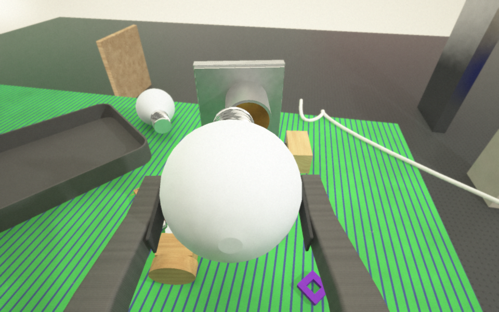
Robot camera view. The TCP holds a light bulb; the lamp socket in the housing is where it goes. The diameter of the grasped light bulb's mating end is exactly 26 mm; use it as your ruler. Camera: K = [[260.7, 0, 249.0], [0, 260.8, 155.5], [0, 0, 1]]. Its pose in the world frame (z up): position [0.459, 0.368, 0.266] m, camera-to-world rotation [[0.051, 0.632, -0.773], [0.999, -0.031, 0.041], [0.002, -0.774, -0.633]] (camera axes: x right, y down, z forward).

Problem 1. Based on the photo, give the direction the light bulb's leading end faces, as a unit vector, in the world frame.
[-0.99, 0.01, -0.10]
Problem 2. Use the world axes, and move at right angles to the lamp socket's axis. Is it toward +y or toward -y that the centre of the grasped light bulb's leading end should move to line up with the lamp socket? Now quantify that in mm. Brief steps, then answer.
Move to the right ≈ 9.3 mm, along [0.00, 1.00, 0.02]
Move further from the camera ≈ 3.0 mm, along [0.00, 0.02, -1.00]
y: 9.3 × 1.0 + 3.0 × 0.02 = 9.4 mm
So: 9.4 mm +y
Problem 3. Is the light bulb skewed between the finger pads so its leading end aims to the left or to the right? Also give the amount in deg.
1 degree left
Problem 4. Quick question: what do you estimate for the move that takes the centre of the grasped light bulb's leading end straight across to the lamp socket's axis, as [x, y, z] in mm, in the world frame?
[0.0, 9.3, -2.8]
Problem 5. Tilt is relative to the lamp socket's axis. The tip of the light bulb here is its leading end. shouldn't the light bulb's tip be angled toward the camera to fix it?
yes
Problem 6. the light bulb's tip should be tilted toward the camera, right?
yes
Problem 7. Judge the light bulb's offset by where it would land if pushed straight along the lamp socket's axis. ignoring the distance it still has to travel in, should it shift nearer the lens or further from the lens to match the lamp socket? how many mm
further from the lens, 3.0 mm
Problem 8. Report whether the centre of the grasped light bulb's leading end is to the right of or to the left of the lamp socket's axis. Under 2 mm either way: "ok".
left
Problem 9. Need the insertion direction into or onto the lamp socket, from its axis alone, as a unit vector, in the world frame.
[-1.00, 0.00, 0.00]
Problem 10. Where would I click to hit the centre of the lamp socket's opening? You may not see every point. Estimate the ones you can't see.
(248, 121)
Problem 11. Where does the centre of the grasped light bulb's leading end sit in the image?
(233, 125)
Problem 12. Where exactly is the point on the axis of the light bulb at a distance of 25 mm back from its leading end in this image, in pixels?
(233, 146)
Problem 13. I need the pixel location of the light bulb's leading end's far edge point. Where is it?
(235, 142)
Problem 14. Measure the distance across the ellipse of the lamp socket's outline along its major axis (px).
42
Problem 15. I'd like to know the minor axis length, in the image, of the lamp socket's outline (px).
36
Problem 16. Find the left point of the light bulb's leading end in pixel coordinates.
(214, 126)
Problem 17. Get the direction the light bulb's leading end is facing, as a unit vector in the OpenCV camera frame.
[-0.04, -0.55, 0.84]
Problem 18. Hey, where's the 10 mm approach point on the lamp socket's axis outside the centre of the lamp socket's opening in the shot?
(249, 130)
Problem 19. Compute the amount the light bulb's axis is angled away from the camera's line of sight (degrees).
27
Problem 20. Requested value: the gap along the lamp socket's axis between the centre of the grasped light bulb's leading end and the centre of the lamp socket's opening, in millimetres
8.4
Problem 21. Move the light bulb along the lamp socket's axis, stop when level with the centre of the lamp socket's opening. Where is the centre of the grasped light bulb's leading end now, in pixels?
(233, 118)
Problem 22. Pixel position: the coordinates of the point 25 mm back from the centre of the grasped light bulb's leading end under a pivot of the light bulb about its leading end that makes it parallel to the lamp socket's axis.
(234, 150)
